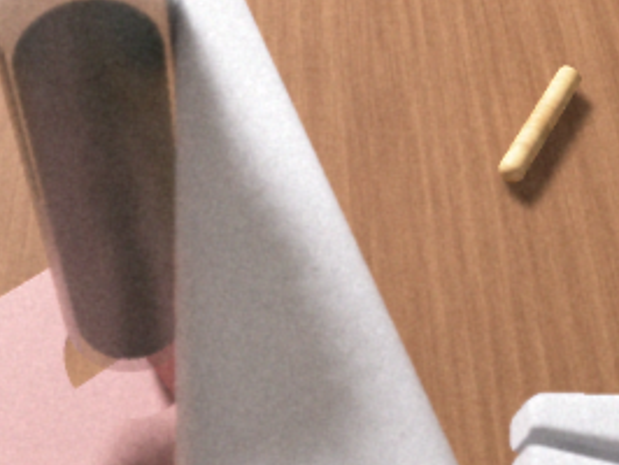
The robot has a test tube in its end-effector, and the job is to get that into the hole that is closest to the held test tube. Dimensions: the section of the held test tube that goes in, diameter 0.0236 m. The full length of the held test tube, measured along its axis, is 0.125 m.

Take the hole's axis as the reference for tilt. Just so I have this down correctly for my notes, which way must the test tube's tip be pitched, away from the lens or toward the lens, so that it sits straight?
Toward

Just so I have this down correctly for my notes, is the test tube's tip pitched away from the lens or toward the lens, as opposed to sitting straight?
Away

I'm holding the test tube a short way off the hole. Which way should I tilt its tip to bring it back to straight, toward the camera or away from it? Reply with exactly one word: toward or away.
toward

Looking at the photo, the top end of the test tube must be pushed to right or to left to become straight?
right

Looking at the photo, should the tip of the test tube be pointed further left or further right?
It should be pointed further left.

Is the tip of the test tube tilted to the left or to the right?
The tip is tilted to the right.
